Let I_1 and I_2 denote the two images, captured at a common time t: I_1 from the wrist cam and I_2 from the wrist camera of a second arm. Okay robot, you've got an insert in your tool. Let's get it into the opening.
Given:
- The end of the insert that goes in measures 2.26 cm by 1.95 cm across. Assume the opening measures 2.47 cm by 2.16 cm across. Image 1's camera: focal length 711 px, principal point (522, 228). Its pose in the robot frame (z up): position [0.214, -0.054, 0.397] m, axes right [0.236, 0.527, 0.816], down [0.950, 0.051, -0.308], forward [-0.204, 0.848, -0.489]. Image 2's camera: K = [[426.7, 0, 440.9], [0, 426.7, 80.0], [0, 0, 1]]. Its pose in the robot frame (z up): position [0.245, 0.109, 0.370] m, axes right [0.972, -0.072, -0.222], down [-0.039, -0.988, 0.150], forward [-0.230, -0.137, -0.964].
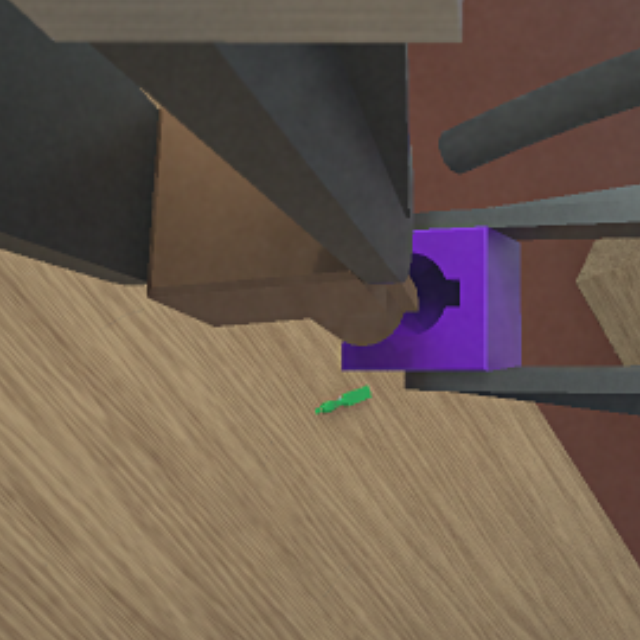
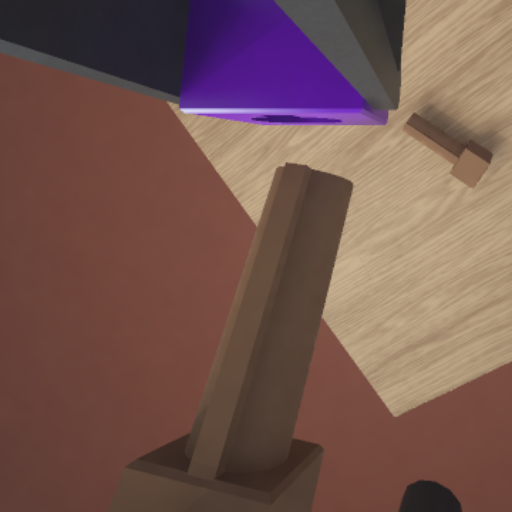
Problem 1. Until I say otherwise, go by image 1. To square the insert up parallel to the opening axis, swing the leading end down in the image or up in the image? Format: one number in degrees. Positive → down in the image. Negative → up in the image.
-10.8
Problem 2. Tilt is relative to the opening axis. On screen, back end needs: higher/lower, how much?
Lower, 10.8°
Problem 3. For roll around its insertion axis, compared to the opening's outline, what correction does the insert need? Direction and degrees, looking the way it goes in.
Clockwise 5.8°
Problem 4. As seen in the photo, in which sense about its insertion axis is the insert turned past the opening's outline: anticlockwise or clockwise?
anticlockwise
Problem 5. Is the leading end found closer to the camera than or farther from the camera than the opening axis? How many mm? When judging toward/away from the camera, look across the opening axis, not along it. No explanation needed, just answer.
4.9 mm farther
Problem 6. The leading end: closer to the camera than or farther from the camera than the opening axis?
Farther
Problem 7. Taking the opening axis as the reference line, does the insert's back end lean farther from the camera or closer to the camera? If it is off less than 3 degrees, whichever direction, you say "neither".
Closer
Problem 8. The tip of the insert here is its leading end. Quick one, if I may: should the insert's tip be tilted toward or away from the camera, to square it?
Toward
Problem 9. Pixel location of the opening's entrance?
(408, 293)
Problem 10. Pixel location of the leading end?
(364, 305)
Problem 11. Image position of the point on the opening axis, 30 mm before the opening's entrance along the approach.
(353, 286)
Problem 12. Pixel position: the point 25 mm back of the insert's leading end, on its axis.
(341, 281)
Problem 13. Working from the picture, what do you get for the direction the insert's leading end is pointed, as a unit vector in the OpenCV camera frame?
[-0.02, 0.30, 0.95]
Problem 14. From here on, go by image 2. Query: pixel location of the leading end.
(315, 177)
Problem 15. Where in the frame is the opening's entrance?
(298, 120)
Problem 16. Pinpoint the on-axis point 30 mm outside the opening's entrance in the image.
(291, 248)
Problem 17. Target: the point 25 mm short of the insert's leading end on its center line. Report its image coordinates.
(285, 285)
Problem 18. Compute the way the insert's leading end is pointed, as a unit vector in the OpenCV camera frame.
[0.15, -0.89, 0.43]
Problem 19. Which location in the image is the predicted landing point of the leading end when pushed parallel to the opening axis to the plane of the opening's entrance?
(318, 121)
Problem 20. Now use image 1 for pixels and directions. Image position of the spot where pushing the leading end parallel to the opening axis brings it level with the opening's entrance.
(389, 307)
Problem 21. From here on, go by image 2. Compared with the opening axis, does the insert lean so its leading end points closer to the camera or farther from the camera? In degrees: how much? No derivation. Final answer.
12.6 degrees farther
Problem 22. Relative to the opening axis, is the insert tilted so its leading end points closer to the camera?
No
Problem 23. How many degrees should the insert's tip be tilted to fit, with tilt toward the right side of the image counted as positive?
-13.1°
